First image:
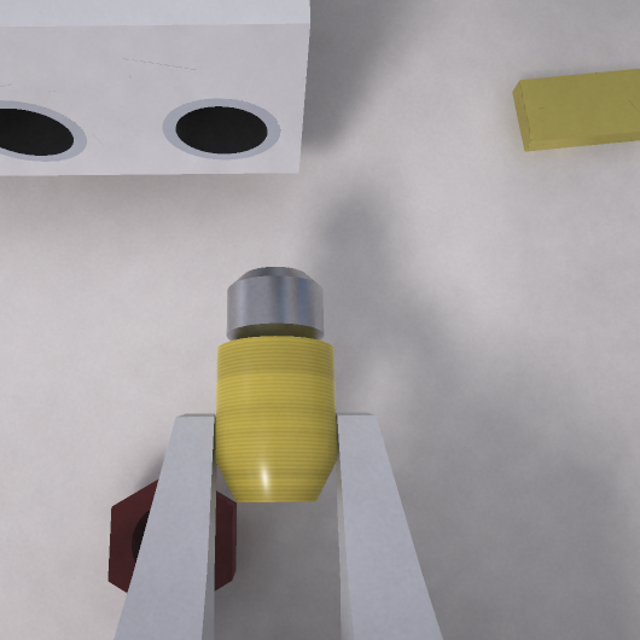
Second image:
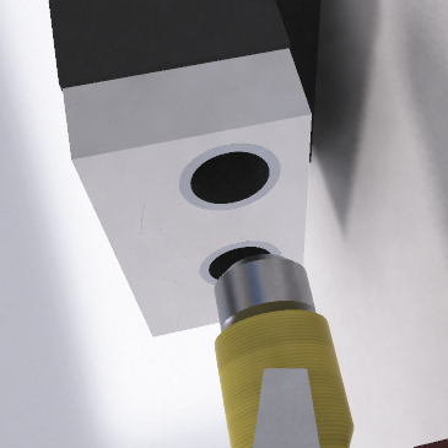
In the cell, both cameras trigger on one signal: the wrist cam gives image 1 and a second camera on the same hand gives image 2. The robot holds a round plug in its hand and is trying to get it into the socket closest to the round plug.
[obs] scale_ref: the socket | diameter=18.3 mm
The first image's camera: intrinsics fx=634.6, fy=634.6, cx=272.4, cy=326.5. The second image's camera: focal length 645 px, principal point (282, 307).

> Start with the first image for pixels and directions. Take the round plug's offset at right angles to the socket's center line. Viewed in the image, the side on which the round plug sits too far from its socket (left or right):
Right

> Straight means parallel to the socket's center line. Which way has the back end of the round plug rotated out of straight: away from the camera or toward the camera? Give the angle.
Toward the camera, 2.6°

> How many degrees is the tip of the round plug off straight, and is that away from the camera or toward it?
2.6°, away from the camera
